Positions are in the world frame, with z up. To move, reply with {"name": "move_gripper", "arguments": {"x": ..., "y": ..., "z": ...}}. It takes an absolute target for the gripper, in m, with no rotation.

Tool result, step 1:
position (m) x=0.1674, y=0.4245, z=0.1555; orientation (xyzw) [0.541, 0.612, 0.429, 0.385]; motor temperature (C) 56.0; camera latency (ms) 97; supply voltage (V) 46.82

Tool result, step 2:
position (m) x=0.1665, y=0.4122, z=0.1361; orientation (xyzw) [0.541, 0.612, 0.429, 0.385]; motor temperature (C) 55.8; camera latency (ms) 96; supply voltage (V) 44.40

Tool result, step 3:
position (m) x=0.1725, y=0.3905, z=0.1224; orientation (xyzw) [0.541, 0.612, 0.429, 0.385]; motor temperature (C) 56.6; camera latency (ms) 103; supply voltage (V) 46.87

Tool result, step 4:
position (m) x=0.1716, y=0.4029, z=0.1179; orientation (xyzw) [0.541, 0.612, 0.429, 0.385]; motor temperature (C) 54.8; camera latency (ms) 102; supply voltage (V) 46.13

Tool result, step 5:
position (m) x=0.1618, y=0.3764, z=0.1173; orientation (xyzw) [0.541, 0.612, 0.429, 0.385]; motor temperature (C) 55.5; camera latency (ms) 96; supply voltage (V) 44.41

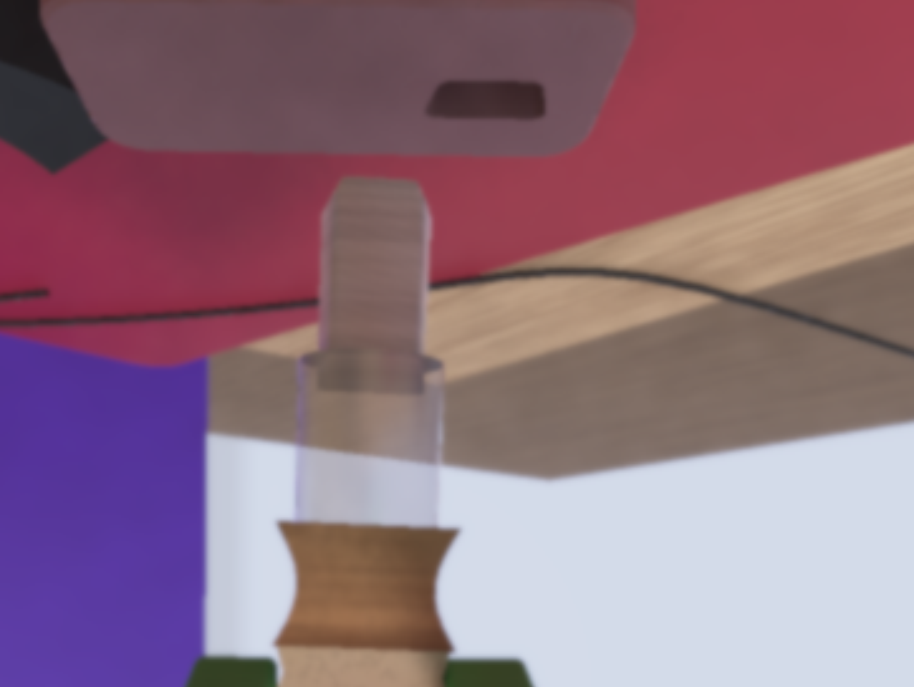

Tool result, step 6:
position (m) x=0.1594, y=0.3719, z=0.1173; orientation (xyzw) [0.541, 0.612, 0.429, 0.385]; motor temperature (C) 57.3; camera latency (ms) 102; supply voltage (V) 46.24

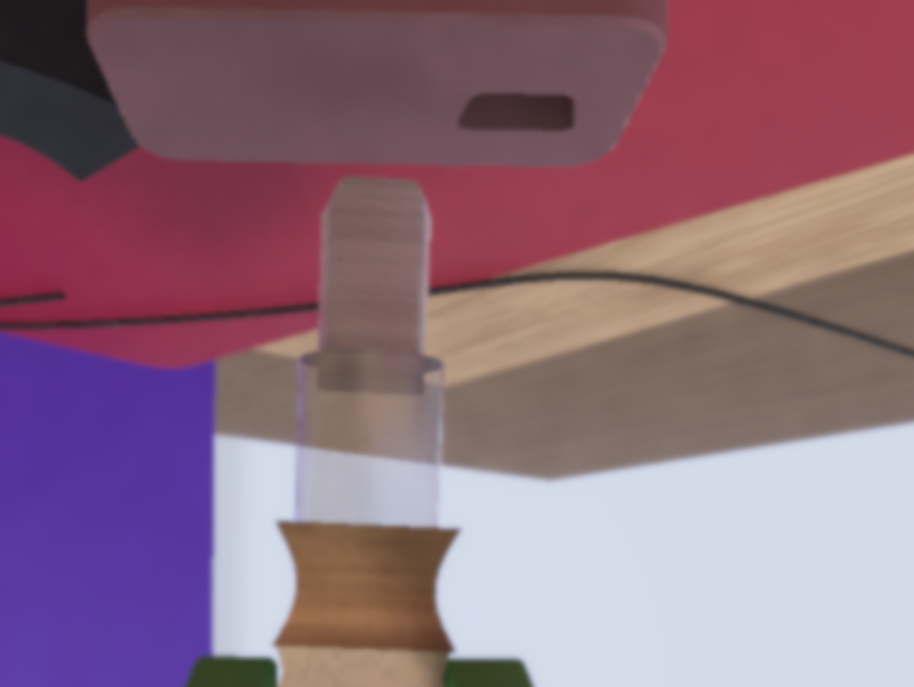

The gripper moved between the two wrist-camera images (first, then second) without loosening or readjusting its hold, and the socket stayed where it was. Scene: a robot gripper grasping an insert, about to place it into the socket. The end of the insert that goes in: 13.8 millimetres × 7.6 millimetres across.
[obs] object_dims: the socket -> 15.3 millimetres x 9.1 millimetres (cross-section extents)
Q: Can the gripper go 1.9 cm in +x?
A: {"name": "move_gripper", "arguments": {"x": 0.1784, "y": 0.3719, "z": 0.1173}}

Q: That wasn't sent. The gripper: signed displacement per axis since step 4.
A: x=-0.0122, y=-0.0310, z=-0.0006

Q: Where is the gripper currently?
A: x=0.1594, y=0.3719, z=0.1173
